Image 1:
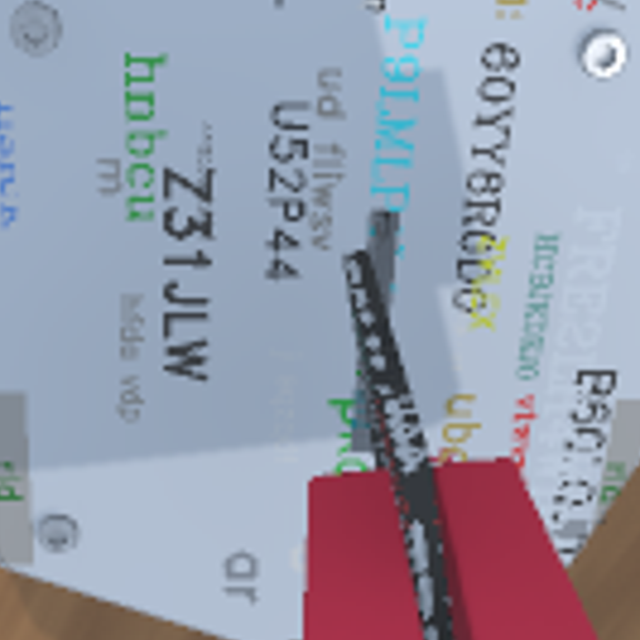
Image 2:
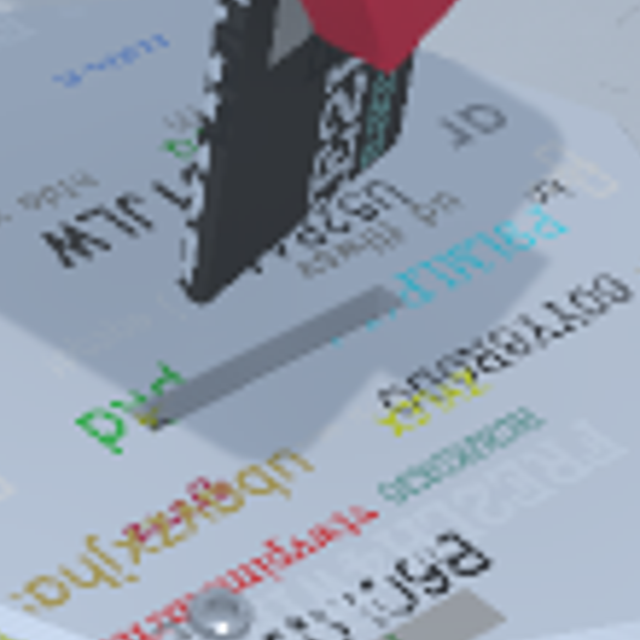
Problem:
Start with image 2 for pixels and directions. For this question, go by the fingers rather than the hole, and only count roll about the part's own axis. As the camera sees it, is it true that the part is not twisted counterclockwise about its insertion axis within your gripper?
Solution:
No

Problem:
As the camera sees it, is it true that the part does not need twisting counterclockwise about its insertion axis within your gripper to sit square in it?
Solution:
Yes

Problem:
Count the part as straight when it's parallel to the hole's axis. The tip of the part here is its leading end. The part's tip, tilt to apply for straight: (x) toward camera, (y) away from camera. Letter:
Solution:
x

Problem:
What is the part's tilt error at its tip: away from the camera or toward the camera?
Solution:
The tip is off by 2° away from the camera.

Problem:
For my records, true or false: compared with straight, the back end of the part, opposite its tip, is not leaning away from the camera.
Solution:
True

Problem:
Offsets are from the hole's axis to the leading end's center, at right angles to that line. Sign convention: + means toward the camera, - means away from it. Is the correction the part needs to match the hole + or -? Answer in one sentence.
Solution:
The correction is +.

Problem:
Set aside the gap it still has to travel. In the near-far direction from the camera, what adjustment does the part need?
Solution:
Move it nearer the camera.

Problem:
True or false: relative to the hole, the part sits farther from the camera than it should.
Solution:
True

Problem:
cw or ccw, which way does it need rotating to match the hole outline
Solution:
cw
